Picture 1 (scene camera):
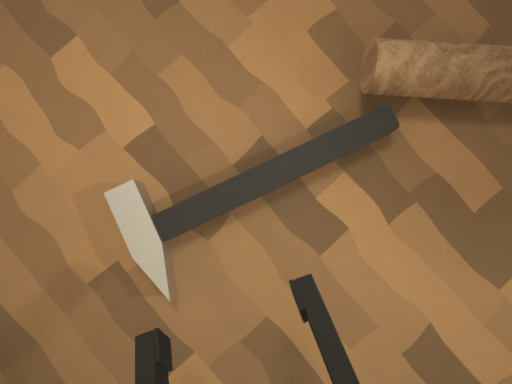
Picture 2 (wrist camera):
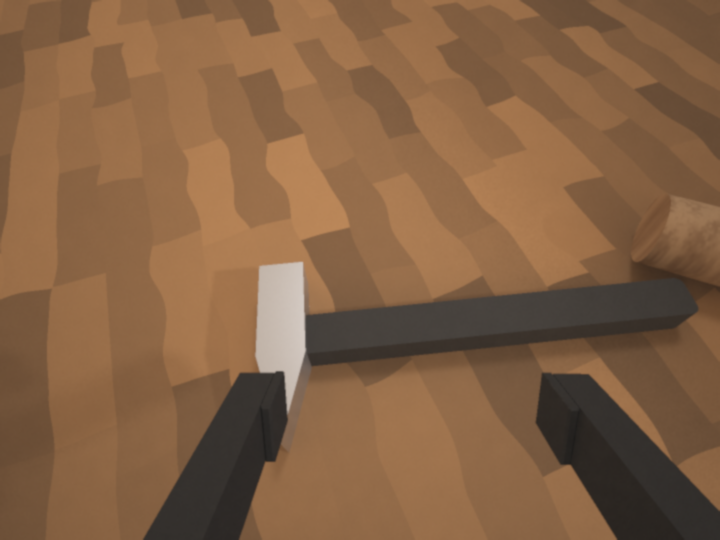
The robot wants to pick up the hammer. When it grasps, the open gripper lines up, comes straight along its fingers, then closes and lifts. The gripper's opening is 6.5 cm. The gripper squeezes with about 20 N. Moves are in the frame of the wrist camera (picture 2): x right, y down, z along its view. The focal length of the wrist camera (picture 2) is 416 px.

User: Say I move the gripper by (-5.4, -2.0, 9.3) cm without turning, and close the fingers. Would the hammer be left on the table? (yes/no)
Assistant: yes

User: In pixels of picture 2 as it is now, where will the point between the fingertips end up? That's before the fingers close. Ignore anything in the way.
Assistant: (276, 296)

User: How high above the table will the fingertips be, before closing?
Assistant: 3.4 cm

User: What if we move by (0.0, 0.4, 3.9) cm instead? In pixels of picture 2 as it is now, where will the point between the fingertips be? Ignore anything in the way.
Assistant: (397, 374)

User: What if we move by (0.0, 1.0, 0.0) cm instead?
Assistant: (411, 435)
